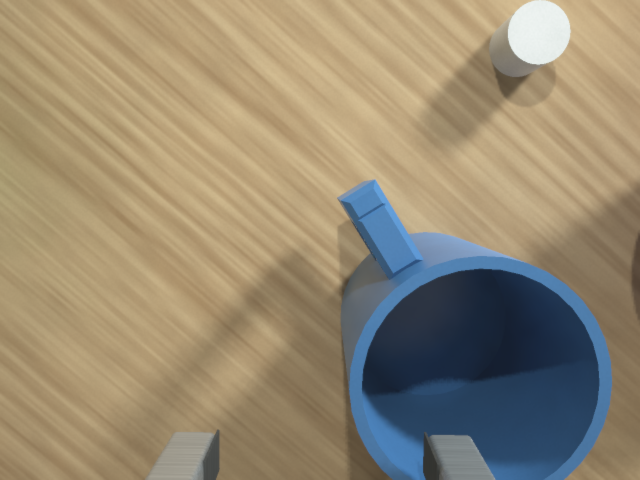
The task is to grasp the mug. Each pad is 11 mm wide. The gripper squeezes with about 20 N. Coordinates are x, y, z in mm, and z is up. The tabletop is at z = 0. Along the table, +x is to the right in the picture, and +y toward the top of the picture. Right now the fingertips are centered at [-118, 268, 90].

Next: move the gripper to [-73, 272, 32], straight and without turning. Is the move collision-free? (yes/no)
no

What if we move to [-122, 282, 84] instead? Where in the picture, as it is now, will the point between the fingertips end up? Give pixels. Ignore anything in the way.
[308, 392]

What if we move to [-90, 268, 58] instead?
[409, 404]
